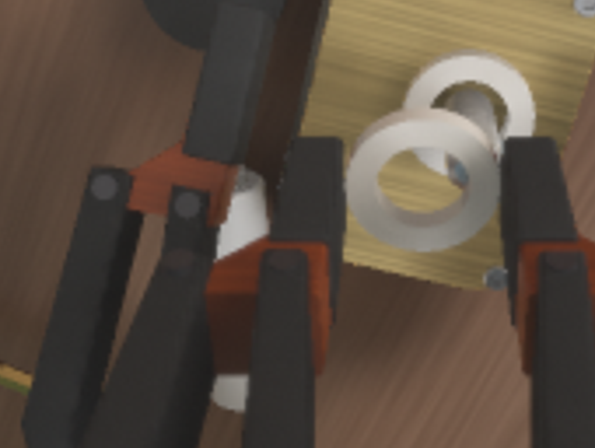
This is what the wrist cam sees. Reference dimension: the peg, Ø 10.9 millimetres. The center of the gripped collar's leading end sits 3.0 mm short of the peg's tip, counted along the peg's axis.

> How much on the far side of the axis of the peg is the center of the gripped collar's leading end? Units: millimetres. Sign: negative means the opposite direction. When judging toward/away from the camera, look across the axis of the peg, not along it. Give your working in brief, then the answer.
Leading end at (422, 173), peg at (474, 170)
Gap along the axis ≈ 3.0 mm
Pushed straight on, it lands at (422, 166)
Its miss has a component of 6.3 px to the near side
Scale that way ≈ 4.88 px/mm
Offset = 6.3 / 4.88 = 1.3 mm
Final answer: -1.3
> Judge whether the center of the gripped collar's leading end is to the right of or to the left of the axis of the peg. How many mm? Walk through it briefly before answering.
Leading end at (422, 173), peg at (474, 170)
Gap along the axis ≈ 3.0 mm
Pushed straight on, it lands at (422, 166)
Its miss has a component of 51.6 px left
Scale that way ≈ 5.36 px/mm
Offset = 51.6 / 5.36 = 9.6 mm
Final answer: Left, 9.6 mm
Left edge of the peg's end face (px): (455, 171)
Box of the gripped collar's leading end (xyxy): [347, 107, 498, 235]
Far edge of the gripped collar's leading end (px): (427, 235)
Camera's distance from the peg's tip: 18.4 cm
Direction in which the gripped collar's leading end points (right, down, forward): [0.00, -0.45, 0.89]
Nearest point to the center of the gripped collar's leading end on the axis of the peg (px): (475, 176)
